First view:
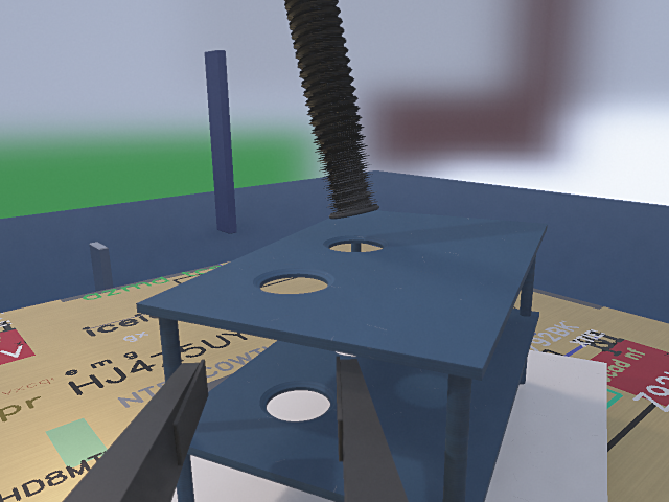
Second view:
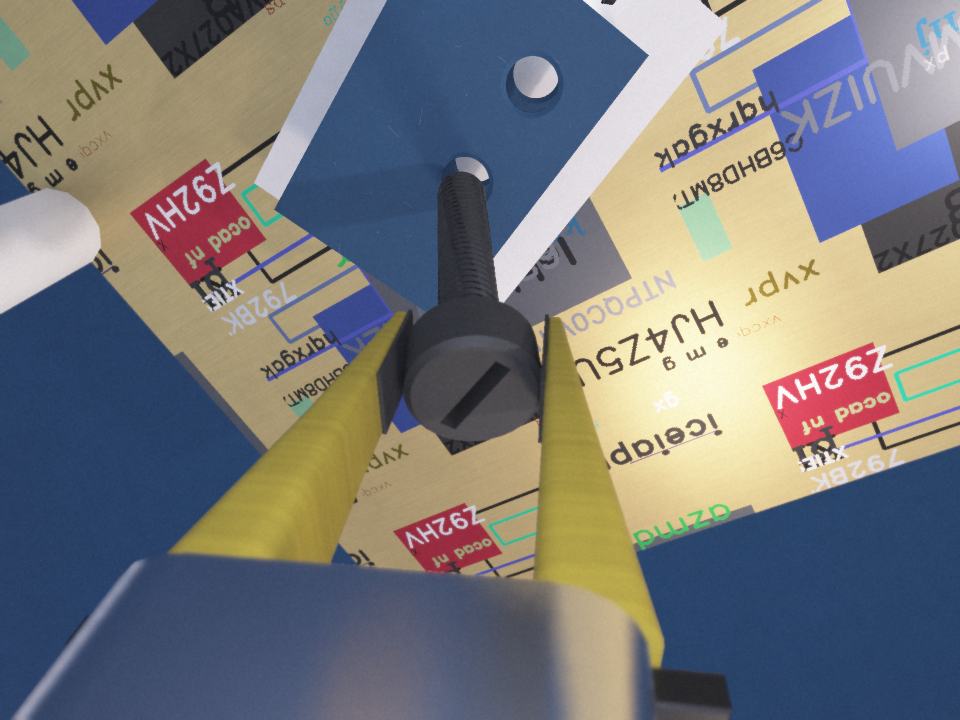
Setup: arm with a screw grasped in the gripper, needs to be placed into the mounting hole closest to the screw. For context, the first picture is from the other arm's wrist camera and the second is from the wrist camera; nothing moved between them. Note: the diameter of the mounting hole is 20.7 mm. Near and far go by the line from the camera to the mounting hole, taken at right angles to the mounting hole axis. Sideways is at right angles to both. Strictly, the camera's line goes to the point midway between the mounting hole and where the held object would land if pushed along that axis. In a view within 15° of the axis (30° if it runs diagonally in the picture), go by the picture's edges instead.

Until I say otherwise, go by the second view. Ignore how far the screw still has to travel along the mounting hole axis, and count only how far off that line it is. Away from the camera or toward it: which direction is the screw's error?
Away from the camera.
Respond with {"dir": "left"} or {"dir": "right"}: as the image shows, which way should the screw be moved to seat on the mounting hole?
{"dir": "left"}
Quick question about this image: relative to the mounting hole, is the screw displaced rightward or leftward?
It's displaced rightward.
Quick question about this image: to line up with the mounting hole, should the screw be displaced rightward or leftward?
It should be displaced leftward.
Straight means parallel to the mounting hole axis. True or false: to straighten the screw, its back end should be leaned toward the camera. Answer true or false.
true
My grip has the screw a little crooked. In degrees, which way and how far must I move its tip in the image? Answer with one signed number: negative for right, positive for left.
-13°
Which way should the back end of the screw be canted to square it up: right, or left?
It should be canted left.
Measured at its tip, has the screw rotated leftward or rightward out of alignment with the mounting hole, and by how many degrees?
Leftward, 13°
